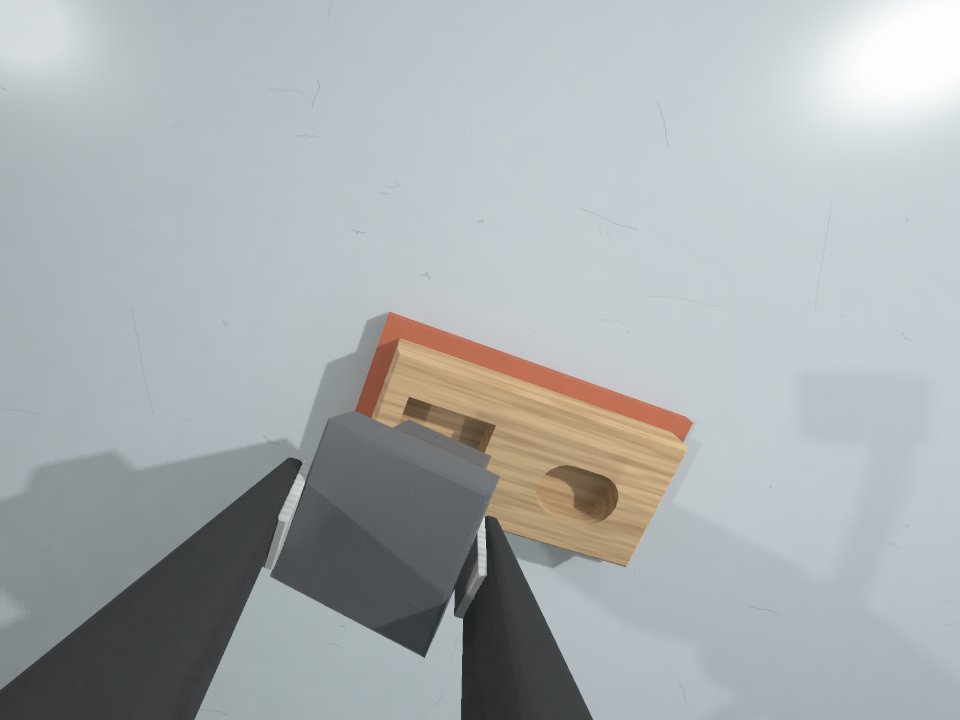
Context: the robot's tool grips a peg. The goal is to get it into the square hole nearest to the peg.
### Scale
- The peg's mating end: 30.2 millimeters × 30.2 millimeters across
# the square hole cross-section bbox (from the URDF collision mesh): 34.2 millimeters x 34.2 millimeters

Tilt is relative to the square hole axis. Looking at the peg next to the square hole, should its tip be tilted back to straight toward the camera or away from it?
Its tip should be tilted back toward the camera.
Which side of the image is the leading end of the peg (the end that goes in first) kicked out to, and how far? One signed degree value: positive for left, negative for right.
-15°
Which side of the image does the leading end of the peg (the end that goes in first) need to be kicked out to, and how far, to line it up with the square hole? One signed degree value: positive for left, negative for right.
15°
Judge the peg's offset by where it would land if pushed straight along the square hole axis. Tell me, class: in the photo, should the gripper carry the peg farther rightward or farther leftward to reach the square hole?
It should carry it farther rightward.
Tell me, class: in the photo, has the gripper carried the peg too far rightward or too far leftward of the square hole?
It has carried it too far leftward.
